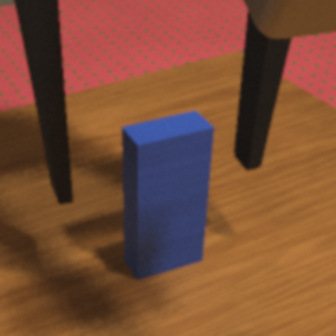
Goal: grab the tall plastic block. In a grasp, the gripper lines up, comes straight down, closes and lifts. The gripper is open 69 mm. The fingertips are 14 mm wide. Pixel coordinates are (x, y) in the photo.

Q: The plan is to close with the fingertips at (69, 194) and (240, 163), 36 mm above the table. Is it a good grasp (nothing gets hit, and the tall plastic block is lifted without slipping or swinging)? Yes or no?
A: Yes
